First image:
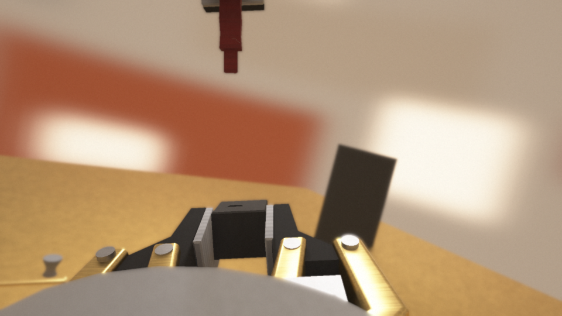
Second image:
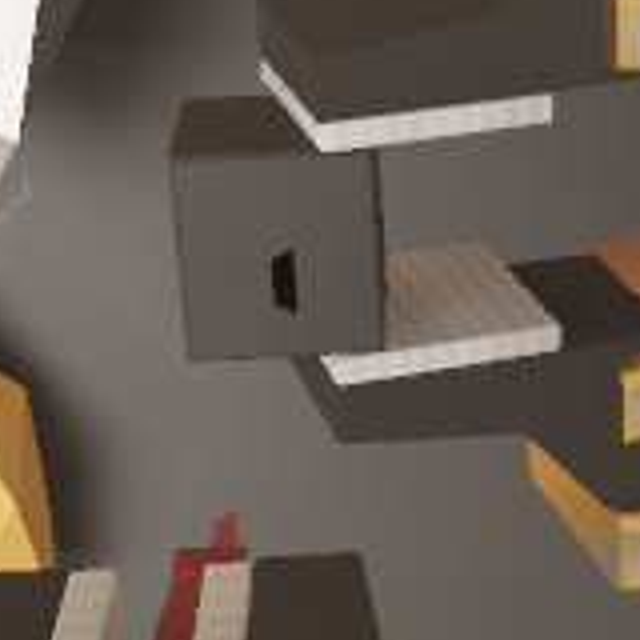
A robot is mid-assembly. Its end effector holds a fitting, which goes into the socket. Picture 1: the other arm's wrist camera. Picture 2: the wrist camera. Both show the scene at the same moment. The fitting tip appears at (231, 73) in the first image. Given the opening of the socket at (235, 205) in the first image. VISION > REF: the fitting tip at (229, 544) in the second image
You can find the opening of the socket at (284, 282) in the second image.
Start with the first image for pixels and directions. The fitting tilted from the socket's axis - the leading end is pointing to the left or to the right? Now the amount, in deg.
Left, 3°
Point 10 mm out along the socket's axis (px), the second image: (278, 330)
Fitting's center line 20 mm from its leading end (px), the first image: (230, 13)
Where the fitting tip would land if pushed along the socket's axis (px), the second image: (268, 271)
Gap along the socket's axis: 46.0 mm
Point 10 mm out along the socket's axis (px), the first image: (233, 177)
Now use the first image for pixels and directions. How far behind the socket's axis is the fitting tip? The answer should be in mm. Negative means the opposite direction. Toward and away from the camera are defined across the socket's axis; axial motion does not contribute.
1.1
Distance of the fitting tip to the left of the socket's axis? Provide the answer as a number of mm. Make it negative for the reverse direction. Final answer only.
-1.2
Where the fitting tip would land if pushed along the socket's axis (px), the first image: (238, 204)
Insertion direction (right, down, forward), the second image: [-0.04, -0.37, 0.93]
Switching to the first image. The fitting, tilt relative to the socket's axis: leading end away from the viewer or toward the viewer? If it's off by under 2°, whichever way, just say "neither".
neither
